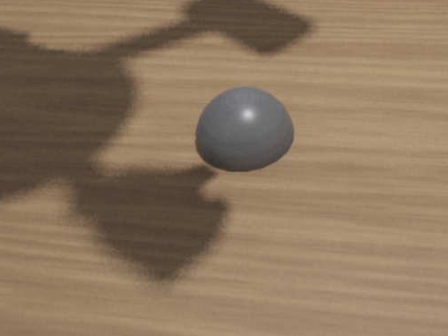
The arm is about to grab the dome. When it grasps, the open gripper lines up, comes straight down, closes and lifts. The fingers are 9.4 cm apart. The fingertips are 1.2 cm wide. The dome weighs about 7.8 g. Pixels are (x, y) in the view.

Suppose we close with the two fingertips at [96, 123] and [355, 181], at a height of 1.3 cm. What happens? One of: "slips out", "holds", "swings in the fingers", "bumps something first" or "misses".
misses
